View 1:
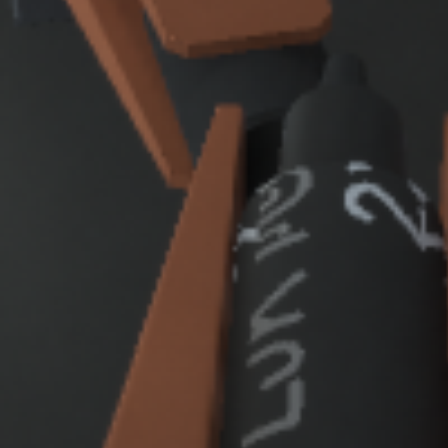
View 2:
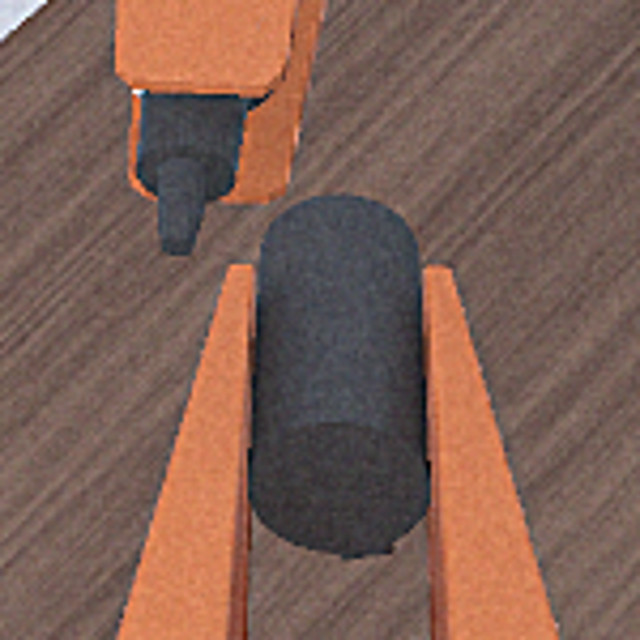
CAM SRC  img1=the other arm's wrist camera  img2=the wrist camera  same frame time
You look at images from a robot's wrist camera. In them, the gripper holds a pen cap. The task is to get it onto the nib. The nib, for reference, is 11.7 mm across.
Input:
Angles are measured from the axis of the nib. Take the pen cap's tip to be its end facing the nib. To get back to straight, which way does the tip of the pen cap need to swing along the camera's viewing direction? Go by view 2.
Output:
Toward the camera
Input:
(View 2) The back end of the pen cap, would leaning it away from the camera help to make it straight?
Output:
Yes
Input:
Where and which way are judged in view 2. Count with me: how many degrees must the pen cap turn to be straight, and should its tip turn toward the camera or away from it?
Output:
17 degrees, toward the camera.
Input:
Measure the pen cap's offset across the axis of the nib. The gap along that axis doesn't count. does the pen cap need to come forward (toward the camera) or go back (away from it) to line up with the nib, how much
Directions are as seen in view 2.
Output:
back, 7.5 mm
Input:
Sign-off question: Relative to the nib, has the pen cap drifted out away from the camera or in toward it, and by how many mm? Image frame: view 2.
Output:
In toward the camera, 7.5 mm
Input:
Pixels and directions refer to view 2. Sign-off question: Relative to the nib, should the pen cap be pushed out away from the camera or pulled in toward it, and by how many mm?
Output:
Out away from the camera, 7.5 mm
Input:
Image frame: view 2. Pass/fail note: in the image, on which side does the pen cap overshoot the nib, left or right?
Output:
Right
